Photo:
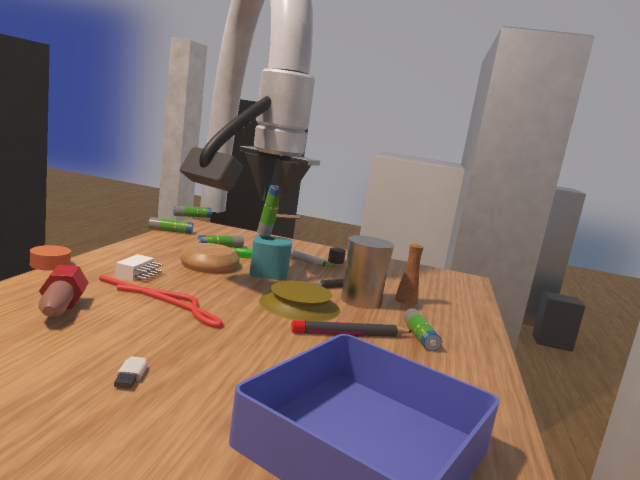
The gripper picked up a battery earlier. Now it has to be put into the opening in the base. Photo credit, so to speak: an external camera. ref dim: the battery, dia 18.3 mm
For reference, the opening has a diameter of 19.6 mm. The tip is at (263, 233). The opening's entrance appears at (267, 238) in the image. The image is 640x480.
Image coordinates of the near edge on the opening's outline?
(267, 240)

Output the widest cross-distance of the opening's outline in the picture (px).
15

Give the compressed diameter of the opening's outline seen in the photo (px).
4

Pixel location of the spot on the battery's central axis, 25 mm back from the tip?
(268, 216)

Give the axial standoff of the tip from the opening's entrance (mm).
2.9

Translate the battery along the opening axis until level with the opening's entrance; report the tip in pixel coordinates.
(263, 235)

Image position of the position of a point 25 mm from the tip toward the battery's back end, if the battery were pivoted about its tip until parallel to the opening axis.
(266, 215)

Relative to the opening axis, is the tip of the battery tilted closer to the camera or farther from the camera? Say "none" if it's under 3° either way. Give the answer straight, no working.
Farther

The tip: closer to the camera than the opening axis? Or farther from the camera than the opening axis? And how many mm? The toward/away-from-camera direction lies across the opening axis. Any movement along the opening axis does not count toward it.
Hard to tell from this view: somewhere between 1.0 mm farther and 23.0 mm farther. A closer look or another angle would help.

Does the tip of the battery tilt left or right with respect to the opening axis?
Left

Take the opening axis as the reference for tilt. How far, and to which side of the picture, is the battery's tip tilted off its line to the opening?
8.1° to the left
